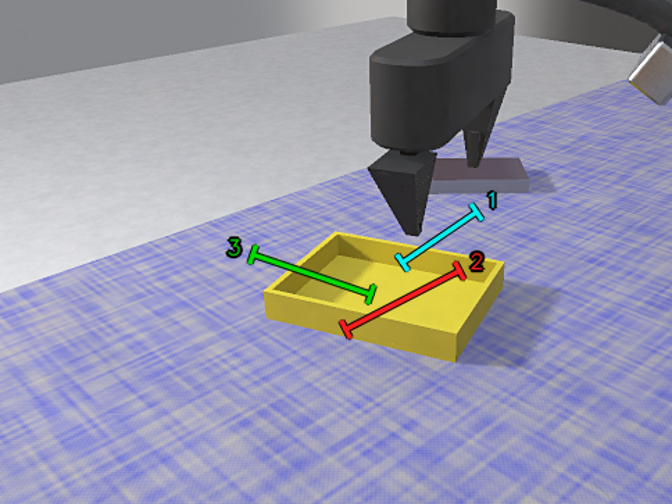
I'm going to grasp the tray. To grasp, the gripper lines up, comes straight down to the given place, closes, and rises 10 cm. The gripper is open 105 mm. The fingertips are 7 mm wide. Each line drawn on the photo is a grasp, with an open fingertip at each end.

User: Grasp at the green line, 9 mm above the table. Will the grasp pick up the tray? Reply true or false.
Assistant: true
